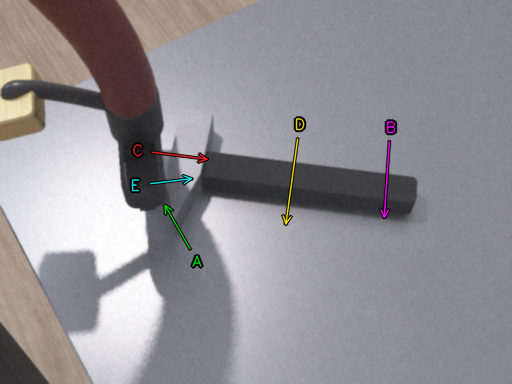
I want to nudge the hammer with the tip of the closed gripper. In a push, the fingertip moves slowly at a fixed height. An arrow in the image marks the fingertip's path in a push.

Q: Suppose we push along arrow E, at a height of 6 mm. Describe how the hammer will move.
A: It slides, and turns counterclockwise by about 15° (seen from above).

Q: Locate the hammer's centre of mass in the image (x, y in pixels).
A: (200, 164)
